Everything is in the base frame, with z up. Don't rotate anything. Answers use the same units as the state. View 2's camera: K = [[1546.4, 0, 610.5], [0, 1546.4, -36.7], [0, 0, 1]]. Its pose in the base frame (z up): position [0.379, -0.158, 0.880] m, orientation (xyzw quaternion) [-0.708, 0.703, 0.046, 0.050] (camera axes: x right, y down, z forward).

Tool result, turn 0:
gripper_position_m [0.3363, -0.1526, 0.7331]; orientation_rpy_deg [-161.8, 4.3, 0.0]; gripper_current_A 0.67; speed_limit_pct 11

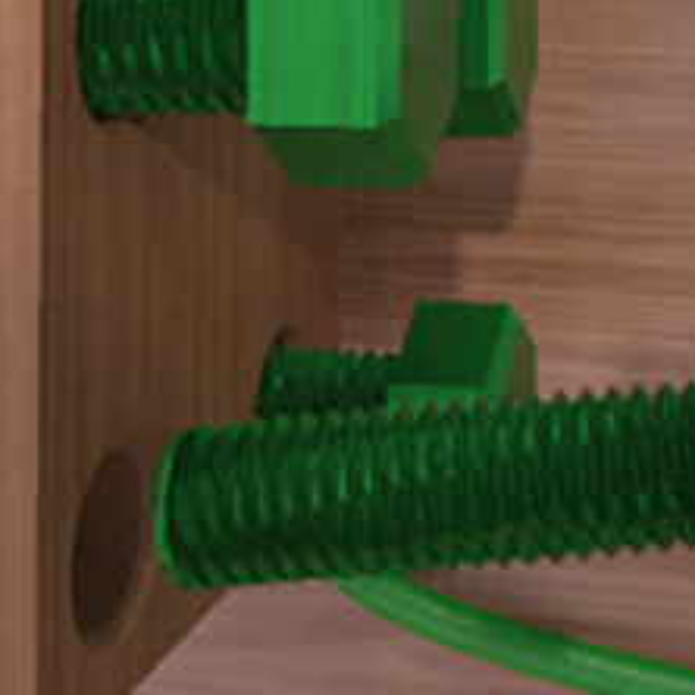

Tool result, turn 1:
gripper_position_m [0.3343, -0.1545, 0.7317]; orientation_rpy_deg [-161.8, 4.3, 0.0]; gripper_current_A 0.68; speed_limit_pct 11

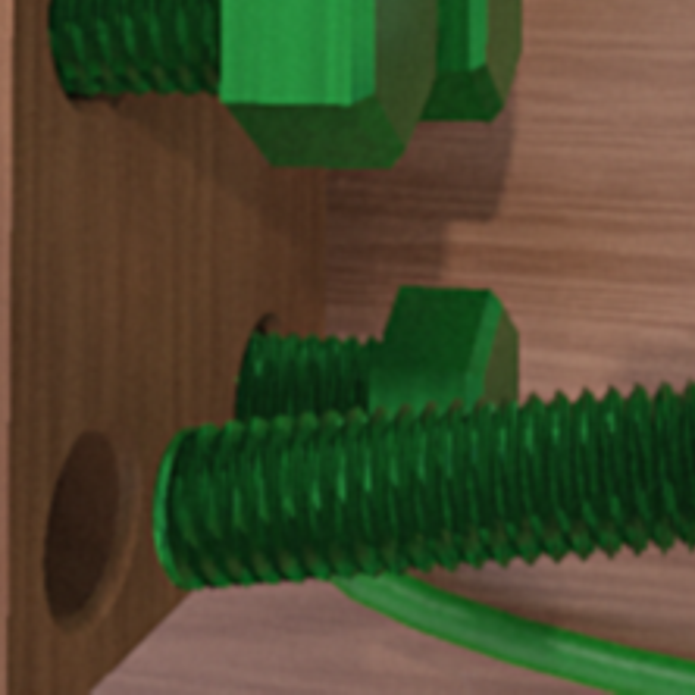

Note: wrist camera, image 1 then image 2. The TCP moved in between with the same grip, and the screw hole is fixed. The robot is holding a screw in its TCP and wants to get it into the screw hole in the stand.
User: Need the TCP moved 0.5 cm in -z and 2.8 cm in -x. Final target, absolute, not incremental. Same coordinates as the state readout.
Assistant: [0.3063, -0.1545, 0.7267]

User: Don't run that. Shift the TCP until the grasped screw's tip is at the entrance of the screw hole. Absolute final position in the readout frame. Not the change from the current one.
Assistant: [0.3340, -0.1475, 0.7363]

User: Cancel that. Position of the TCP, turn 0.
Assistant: [0.3363, -0.1526, 0.7331]
